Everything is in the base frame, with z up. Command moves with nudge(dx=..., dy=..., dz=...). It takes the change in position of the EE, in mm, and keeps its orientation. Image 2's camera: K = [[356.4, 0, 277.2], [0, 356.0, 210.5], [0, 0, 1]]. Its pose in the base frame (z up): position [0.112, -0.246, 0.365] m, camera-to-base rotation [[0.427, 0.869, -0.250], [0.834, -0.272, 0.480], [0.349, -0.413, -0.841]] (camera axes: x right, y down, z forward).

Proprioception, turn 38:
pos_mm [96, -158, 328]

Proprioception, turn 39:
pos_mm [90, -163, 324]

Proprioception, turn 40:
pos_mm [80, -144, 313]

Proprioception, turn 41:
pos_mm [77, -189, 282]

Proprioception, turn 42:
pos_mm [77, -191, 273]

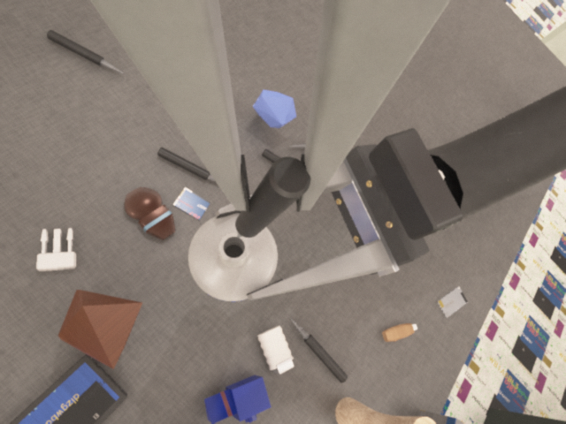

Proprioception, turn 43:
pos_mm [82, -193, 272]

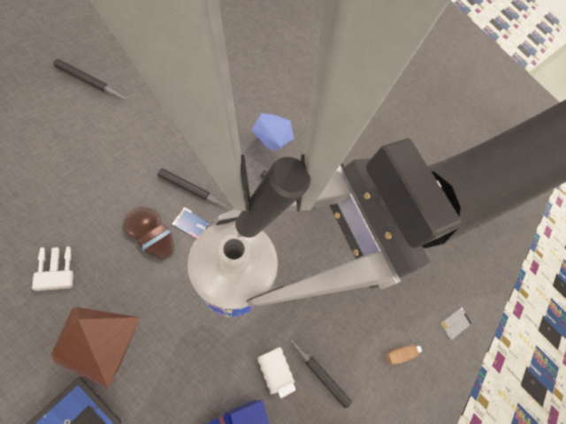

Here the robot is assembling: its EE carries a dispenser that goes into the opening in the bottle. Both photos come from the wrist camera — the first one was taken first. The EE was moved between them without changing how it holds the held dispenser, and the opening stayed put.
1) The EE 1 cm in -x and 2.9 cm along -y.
nudge(dx=-10, dy=-29, dz=0)
